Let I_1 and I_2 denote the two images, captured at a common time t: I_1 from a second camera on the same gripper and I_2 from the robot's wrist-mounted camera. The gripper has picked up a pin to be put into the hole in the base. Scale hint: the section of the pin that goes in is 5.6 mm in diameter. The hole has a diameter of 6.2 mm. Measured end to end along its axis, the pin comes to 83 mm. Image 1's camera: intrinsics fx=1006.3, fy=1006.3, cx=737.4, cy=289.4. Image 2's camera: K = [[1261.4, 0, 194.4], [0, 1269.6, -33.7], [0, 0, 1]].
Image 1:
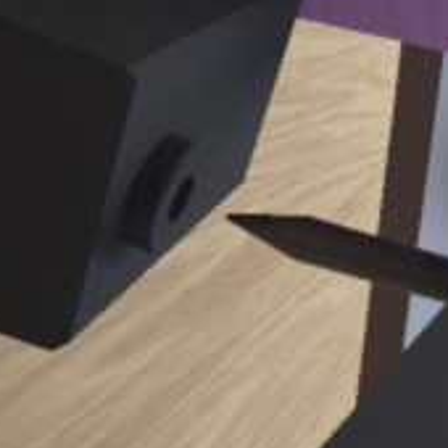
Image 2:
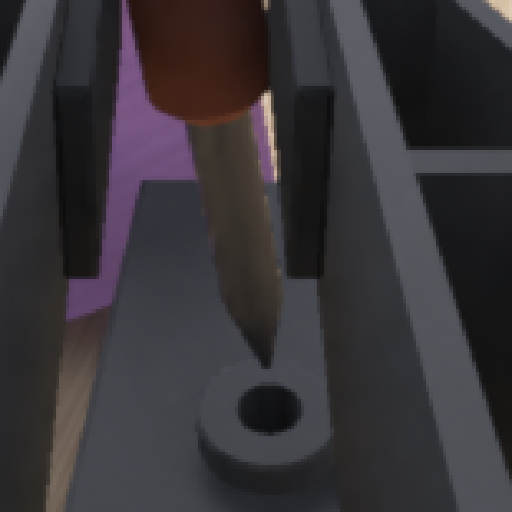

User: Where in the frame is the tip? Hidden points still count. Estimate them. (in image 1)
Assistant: [227, 216]
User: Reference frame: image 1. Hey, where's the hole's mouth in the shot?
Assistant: [180, 199]
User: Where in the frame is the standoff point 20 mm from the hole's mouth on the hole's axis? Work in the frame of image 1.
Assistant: [351, 267]
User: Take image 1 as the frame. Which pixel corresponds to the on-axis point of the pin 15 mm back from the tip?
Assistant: [357, 254]
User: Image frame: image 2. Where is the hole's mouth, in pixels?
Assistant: [269, 408]
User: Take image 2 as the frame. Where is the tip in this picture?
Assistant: [266, 366]
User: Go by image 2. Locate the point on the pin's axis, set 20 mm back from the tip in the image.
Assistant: [232, 191]
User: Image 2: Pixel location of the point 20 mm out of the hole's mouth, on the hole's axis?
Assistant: [261, 241]
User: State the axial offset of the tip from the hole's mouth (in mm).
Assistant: 5.2
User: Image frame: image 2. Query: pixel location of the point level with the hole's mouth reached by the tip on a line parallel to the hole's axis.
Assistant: [268, 407]
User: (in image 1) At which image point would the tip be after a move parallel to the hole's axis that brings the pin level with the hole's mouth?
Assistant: [181, 198]
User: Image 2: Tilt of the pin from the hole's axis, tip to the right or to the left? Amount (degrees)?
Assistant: 7° right
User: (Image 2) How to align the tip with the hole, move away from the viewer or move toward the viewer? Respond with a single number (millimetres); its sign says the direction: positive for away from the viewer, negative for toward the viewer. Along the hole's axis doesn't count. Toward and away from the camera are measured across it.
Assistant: -0.2
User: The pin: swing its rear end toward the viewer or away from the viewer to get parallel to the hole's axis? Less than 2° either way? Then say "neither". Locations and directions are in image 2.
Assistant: neither
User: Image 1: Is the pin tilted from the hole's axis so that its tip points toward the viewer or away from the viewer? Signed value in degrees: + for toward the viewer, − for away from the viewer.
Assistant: -3
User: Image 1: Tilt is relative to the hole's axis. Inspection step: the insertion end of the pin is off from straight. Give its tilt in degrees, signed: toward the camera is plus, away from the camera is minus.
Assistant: -3°
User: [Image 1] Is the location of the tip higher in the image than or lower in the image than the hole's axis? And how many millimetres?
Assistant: 0.2 mm higher
